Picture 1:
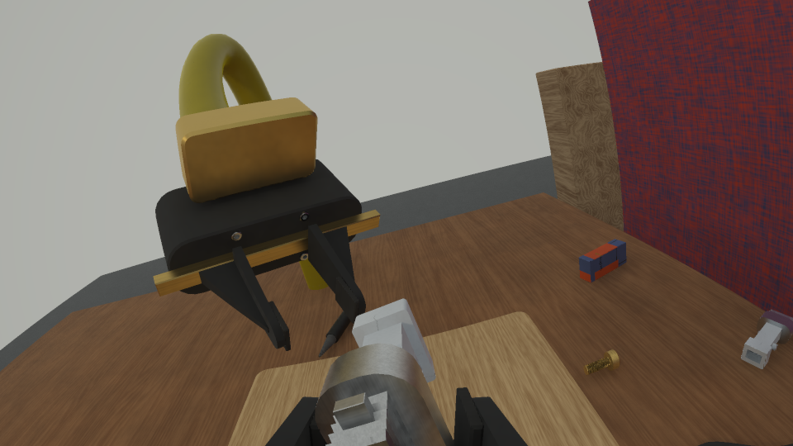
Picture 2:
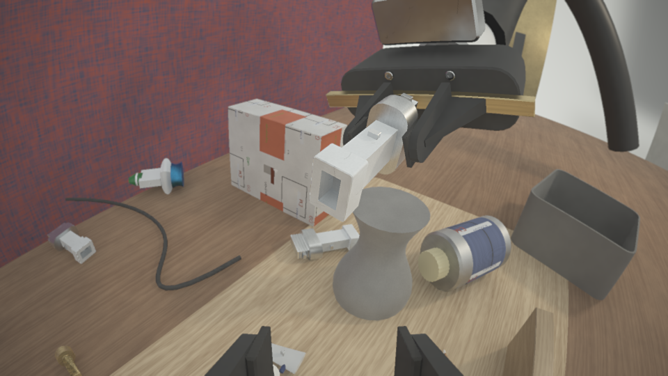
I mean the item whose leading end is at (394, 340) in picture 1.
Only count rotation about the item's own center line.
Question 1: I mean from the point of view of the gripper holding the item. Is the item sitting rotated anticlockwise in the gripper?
yes
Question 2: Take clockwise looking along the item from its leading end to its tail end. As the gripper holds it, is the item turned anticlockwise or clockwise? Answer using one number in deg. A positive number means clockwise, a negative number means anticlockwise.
22
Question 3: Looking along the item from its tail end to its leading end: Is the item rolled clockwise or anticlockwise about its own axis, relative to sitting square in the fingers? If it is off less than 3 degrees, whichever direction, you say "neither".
anticlockwise
